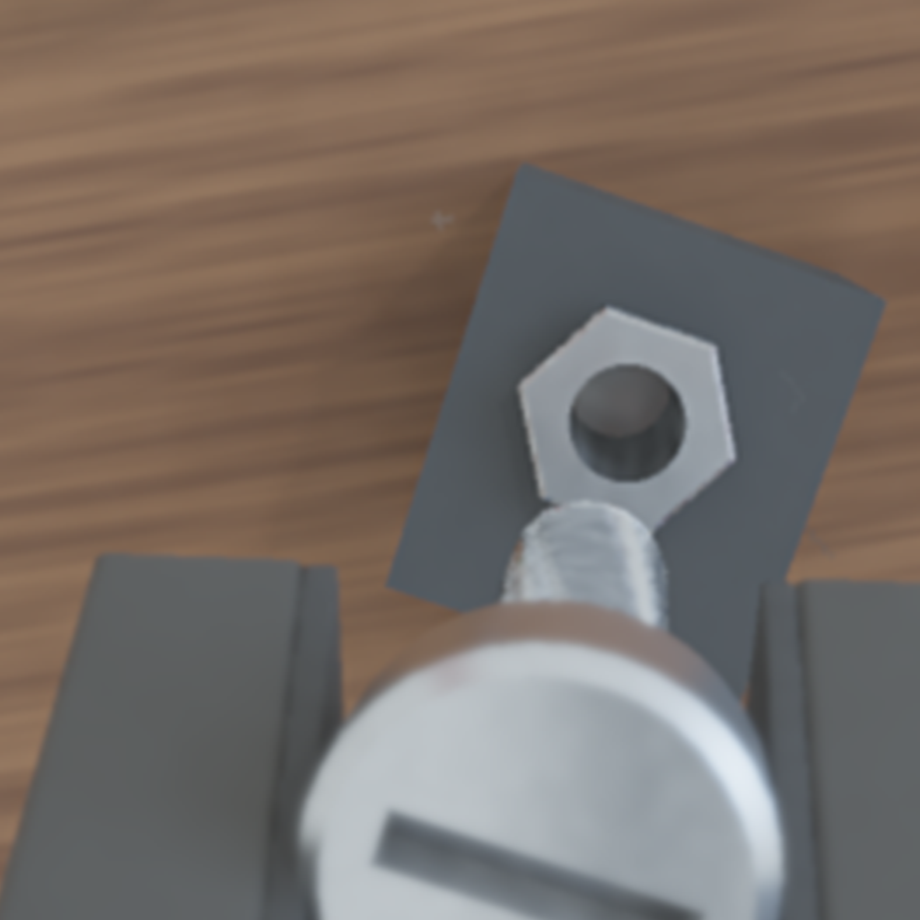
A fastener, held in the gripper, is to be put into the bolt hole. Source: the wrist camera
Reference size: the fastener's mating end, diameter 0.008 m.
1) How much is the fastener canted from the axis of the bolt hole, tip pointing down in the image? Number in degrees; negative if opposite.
-0.9

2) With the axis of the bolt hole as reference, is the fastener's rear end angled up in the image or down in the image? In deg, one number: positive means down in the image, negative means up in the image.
0.9

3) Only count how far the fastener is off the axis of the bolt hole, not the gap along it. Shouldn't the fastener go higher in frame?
No

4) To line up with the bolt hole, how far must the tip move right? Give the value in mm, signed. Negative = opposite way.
4.0

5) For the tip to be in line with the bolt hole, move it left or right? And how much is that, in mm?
right, 4.0 mm

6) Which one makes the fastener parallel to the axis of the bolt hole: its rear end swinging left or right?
right

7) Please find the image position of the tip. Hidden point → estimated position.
(587, 577)

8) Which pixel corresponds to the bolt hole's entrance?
(627, 423)

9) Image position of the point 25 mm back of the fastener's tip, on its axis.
(568, 693)

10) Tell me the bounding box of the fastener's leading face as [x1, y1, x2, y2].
[511, 501, 663, 651]

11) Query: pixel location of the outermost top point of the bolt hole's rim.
(627, 363)

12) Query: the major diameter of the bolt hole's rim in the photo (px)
120 px

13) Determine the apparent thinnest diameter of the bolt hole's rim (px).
117 px

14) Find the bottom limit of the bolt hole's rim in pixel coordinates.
(627, 483)

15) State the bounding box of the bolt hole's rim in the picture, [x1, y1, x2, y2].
[568, 363, 686, 483]

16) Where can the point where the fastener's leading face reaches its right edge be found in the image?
(663, 577)

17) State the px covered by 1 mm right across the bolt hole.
12.7

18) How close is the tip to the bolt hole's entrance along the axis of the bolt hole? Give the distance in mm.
Unclear when looking along the axis: probably 64 to 85 mm. A side view would settle it.

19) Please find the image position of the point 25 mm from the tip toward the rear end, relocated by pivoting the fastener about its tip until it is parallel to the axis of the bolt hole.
(594, 684)

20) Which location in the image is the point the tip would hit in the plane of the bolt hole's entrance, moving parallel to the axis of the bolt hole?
(576, 412)
